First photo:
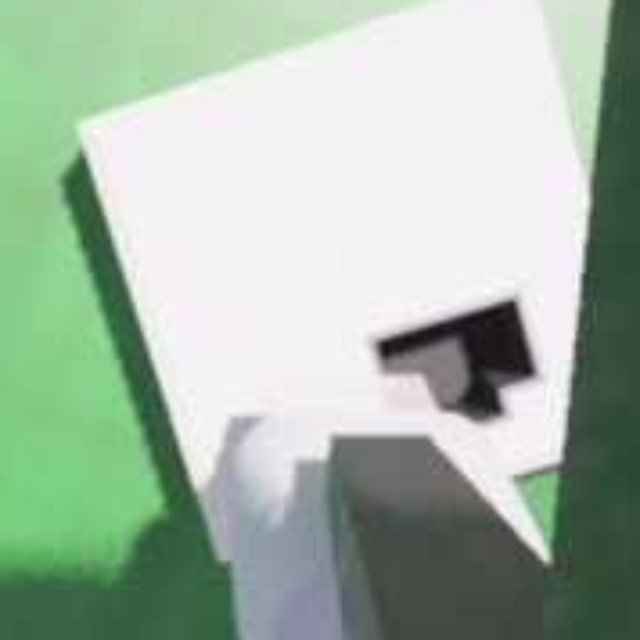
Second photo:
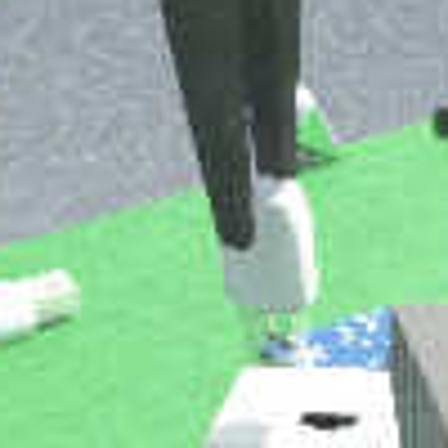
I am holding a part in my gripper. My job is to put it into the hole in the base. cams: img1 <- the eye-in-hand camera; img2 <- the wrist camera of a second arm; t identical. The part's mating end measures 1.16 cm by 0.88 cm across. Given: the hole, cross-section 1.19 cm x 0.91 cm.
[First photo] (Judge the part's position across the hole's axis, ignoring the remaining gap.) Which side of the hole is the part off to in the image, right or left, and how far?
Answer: Left, 10 mm
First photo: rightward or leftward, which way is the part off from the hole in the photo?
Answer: leftward
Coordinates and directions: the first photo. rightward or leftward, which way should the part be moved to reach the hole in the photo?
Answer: rightward
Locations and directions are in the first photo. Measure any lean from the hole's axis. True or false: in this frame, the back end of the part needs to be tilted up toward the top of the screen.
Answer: True
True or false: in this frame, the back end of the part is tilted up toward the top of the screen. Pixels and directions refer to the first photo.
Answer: False
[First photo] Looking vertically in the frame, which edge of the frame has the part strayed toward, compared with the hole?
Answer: The bottom edge
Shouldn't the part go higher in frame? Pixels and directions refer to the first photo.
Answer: Yes
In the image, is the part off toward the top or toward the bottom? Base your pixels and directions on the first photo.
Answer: Bottom
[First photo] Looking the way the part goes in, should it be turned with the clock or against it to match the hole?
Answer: Against it
